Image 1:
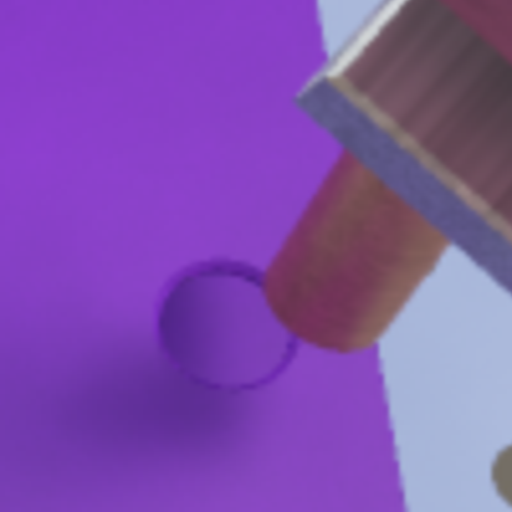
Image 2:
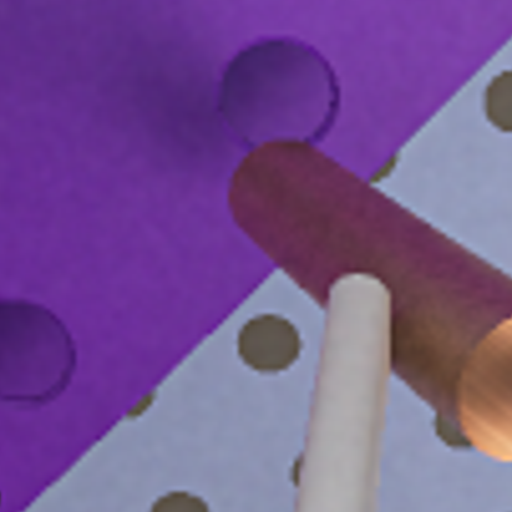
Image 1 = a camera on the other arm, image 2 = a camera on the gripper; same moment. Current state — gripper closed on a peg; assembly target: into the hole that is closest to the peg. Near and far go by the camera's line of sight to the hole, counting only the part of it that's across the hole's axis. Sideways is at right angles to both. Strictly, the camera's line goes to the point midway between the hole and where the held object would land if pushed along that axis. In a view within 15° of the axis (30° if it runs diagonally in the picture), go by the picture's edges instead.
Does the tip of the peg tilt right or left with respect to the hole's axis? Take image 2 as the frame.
Left

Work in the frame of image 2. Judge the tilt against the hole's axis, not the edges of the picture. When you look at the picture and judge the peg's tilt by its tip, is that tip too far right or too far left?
The tip is too far left.

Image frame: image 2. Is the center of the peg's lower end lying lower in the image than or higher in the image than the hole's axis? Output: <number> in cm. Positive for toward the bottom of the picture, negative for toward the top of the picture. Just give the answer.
0.8

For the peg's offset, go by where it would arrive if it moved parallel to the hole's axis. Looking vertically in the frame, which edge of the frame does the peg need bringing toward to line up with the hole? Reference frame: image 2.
The top edge

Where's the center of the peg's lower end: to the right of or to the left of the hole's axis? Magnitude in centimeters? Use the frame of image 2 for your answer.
Left, 0.1 cm

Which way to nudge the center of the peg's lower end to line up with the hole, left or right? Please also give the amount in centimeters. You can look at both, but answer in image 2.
Right, 0.1 cm
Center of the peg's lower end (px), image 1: (326, 299)
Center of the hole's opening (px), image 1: (226, 324)
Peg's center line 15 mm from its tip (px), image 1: (388, 208)
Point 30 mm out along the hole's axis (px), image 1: (296, 189)
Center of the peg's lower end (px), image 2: (283, 193)
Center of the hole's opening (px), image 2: (276, 97)
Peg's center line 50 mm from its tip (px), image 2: (457, 330)
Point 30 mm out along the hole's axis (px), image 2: (294, 152)
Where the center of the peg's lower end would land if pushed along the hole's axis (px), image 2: (273, 158)
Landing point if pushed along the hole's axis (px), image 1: (283, 371)

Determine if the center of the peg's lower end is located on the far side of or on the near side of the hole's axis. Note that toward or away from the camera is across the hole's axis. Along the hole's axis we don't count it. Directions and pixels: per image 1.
Near side
